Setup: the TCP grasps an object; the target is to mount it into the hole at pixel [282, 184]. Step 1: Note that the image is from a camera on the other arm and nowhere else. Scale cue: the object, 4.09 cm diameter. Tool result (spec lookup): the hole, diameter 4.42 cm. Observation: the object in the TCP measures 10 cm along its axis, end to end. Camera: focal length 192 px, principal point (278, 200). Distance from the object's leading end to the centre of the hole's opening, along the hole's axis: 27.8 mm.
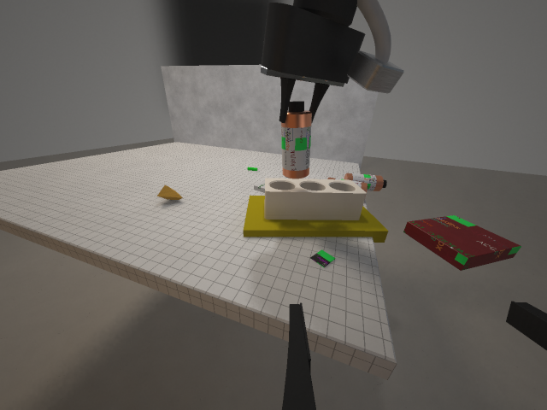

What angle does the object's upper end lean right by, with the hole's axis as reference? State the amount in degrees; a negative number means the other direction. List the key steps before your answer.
Leading end at (295, 174)
50 mm back along its center line: (296, 141)
If it were straight, that would be at (298, 140)
The difference has a component of 2.7 px left
At about 0.7 px/mm, that's 2.7 / 0.7 = 3.9 mm
Its upper end leans asin(3.9 / 50) = 4° that way, so its leading end points right
So: -4
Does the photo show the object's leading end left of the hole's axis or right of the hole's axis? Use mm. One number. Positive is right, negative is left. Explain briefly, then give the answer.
Leading end at (295, 174), hole at (282, 184)
Gap along the axis ≈ 27.8 mm
Pushed straight in, it lands at (294, 191)
Its miss has a component of 12.0 px right
Scale that way ≈ 0.6 px/mm
Offset = 12.0 / 0.6 = 20.0 mm
So: 20.0
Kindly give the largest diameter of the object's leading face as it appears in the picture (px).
24 px
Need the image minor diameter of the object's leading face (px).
9 px
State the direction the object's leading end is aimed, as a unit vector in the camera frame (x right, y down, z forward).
[0.03, 0.88, 0.48]
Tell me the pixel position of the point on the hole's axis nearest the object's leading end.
(283, 169)
